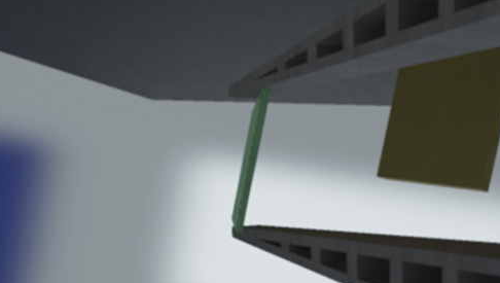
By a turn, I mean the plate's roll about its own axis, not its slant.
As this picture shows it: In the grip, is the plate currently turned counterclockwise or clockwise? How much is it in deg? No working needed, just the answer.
12° clockwise
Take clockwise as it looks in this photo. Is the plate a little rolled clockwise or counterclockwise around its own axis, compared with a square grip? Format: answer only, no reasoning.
Clockwise
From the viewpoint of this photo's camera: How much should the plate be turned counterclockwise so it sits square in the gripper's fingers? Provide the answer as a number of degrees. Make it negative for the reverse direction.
12
